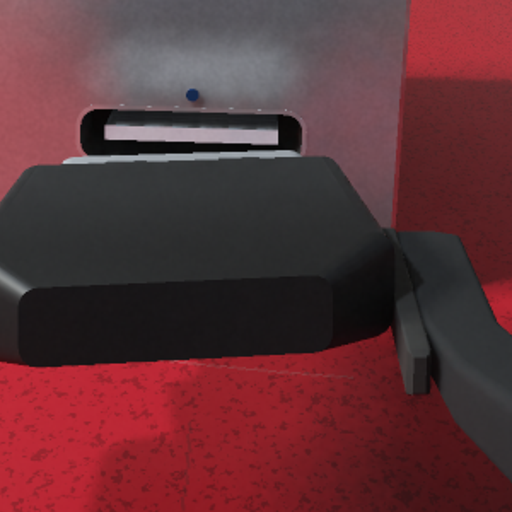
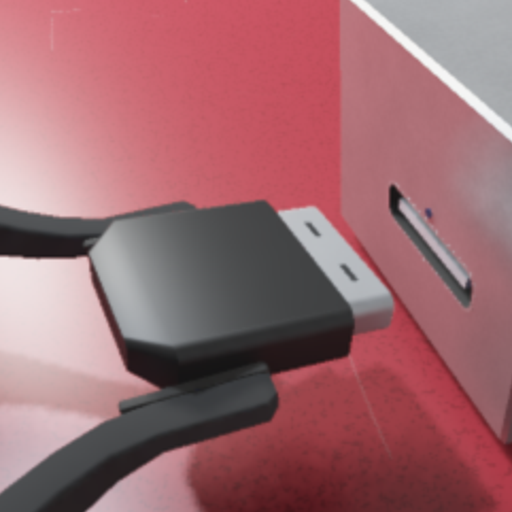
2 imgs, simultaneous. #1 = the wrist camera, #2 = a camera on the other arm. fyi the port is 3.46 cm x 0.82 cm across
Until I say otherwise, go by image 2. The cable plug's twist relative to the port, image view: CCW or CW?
CCW

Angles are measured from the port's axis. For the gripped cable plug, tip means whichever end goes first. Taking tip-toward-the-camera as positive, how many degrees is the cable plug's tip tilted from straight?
-9 degrees

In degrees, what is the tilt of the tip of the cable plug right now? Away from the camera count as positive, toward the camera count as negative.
+9°

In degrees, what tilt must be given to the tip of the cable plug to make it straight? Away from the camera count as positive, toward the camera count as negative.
-9°

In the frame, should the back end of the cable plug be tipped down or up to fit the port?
down
